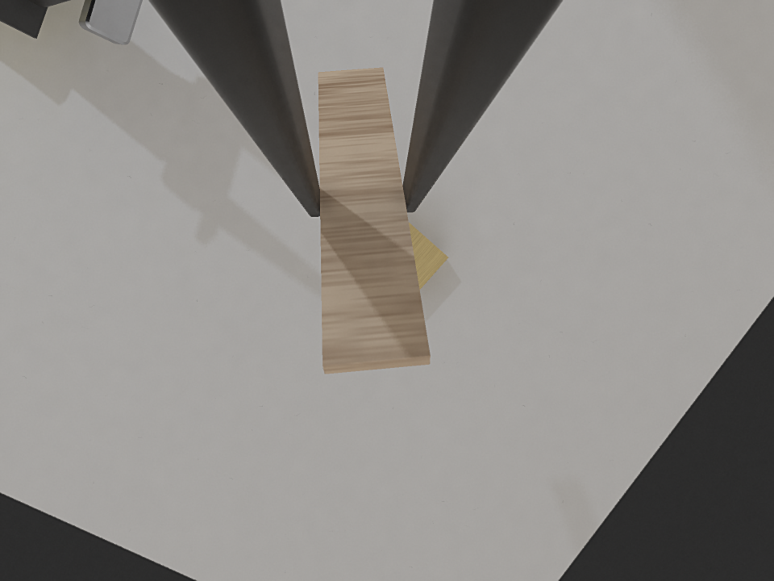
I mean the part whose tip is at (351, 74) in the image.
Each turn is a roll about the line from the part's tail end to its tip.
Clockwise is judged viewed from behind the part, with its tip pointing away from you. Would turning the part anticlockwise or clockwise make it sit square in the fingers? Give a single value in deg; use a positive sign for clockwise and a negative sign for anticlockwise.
2

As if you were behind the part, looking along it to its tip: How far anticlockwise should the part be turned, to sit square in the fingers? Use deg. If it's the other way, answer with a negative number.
-2

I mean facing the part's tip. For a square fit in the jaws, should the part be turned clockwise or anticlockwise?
Anticlockwise
